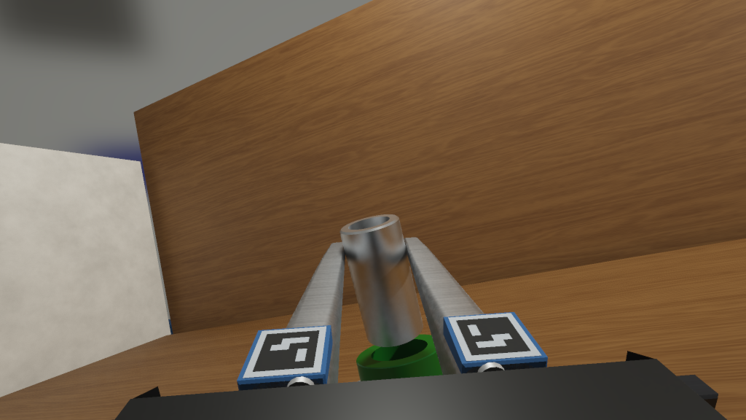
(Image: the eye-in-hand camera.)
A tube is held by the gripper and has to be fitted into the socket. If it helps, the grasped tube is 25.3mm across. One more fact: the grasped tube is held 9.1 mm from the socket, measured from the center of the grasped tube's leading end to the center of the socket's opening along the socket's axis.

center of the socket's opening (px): [399, 349]
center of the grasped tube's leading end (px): [394, 329]
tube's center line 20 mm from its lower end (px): [384, 288]
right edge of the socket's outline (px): [427, 342]
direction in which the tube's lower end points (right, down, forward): [0.23, 0.96, 0.18]
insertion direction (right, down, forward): [0.22, 0.97, -0.08]
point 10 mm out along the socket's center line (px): [394, 326]
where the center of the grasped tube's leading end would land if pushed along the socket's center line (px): [399, 350]
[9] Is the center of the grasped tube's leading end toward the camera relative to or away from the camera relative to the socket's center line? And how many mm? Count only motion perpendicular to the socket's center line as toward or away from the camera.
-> 2.1 mm toward
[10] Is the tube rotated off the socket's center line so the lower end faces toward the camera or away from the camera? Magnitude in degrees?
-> 15 degrees away
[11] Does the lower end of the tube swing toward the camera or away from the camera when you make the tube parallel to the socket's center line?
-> toward
